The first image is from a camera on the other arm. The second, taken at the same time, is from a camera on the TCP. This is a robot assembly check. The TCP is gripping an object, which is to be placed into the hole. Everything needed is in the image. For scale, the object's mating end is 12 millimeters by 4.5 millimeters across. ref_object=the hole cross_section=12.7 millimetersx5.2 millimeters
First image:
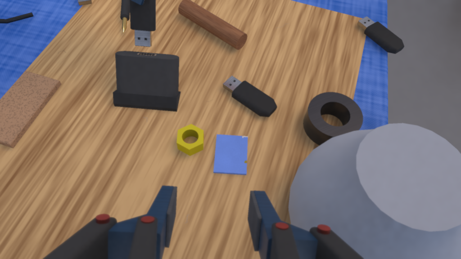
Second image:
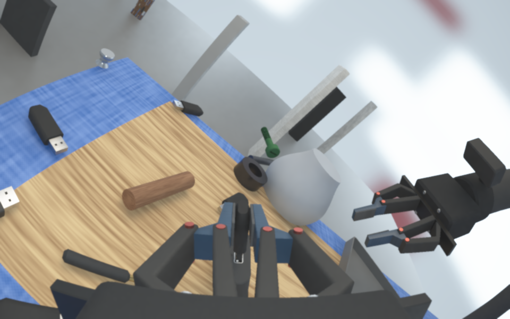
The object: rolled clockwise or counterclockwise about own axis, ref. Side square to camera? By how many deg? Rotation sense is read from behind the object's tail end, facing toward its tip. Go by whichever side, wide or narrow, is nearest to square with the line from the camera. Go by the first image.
Hard to tell from this view: probably between 22 degrees clockwise and 7 degrees counterclockwise. I'd look again from closer, or from another side.
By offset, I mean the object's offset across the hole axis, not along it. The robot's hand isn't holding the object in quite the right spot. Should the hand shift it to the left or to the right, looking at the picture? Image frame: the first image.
It should shift it to the right.
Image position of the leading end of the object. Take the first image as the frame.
(143, 45)
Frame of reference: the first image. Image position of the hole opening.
(146, 54)
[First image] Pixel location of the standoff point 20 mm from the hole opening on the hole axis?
(146, 27)
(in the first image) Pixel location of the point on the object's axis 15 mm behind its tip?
(143, 25)
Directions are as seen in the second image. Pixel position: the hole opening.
(238, 255)
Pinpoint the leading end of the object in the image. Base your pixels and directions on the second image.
(239, 253)
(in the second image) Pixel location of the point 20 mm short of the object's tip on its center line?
(240, 236)
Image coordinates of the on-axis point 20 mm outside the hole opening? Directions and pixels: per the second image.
(240, 238)
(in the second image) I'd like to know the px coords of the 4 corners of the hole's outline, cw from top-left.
(235, 248), (242, 248), (242, 262), (234, 262)
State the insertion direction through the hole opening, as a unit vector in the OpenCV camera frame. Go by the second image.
[-0.09, 0.82, 0.56]
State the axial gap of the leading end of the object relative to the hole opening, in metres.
0.0063 m
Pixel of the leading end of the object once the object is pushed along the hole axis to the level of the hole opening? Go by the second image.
(238, 258)
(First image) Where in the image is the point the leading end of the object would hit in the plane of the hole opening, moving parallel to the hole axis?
(143, 54)
